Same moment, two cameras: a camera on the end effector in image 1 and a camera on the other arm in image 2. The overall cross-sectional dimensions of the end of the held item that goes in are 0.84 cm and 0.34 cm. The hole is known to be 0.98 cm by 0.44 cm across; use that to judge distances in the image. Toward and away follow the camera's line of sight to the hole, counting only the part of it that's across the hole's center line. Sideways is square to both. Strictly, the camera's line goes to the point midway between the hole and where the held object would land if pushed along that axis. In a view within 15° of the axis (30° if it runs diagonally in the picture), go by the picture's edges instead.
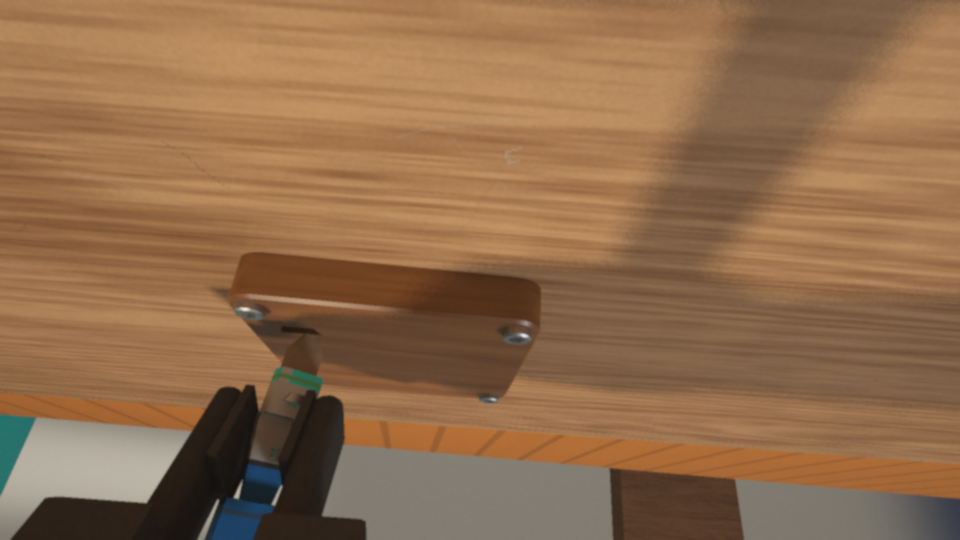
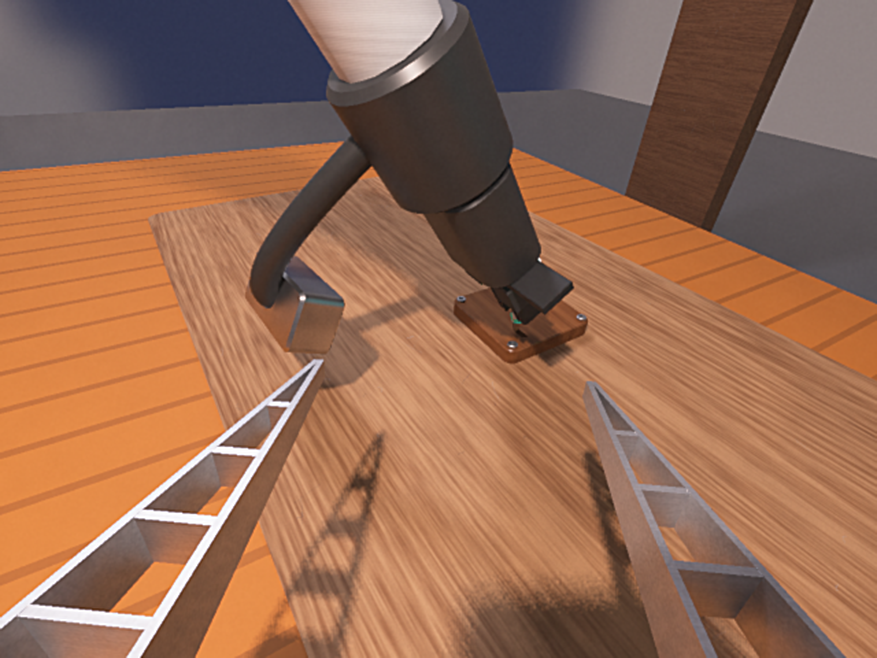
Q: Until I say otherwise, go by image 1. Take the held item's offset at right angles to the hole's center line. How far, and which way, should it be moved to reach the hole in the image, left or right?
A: 3 mm left
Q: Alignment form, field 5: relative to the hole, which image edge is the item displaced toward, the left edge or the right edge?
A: Right edge
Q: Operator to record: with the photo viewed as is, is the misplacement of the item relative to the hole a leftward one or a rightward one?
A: Rightward
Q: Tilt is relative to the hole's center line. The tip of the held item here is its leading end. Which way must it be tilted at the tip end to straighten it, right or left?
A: left
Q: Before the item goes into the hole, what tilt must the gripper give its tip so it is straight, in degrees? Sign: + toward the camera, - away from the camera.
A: -3°
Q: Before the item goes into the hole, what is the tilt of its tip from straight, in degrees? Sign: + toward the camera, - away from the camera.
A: +3°
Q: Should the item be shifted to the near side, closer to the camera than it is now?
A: No
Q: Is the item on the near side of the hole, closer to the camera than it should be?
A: Yes
